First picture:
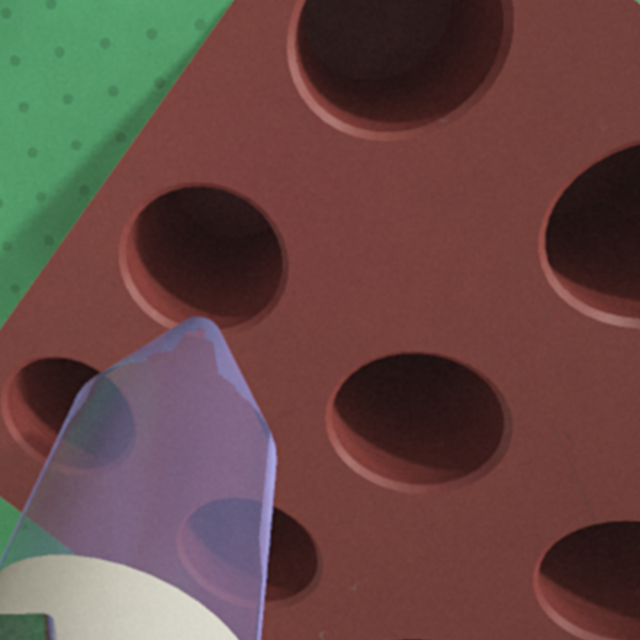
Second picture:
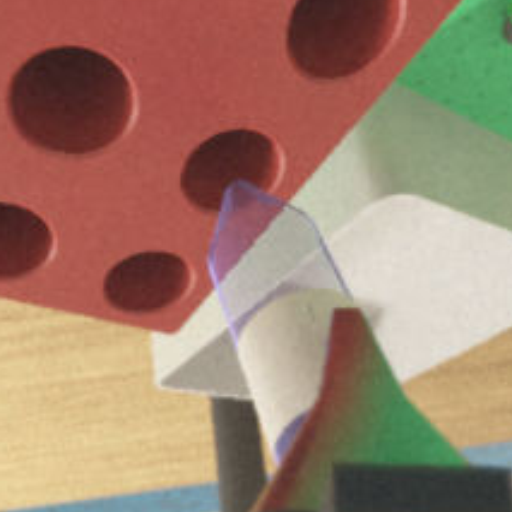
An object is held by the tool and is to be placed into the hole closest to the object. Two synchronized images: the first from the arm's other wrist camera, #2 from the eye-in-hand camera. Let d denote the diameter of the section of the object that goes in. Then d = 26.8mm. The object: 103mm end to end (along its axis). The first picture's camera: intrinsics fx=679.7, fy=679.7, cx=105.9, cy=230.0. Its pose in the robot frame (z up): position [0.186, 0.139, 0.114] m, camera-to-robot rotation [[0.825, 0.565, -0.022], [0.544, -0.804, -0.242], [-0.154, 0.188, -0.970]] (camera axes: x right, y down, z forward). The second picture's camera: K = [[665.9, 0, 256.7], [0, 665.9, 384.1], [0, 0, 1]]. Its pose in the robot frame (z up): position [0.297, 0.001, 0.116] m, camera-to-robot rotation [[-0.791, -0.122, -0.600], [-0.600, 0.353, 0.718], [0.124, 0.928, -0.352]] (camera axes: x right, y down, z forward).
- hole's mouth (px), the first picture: (200, 263)
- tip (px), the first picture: (199, 334)
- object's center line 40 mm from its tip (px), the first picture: (139, 552)
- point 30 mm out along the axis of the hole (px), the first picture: (163, 355)
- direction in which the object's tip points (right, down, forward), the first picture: [0.28, -0.46, 0.84]
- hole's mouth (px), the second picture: (233, 174)
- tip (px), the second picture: (238, 191)
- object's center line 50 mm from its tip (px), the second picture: (298, 332)
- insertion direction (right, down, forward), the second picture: [-0.27, -0.82, 0.51]
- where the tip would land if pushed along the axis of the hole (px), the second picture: (225, 157)
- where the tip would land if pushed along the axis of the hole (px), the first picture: (212, 295)
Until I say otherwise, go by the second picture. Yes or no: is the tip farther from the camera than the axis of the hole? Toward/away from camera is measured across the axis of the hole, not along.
no
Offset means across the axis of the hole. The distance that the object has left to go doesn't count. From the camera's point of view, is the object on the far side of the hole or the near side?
The near side
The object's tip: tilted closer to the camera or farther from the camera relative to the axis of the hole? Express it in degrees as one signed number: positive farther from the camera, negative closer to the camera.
5.7
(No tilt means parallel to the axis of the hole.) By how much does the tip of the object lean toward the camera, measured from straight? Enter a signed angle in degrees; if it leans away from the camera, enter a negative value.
-5.7°
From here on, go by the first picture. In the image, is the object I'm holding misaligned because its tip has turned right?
No
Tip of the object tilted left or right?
Left
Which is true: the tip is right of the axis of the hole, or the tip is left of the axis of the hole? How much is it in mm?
right, 3.8 mm
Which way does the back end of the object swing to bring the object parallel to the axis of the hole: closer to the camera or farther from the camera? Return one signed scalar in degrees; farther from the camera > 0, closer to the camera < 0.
-5.5
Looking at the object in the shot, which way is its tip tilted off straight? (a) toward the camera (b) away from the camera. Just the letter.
a
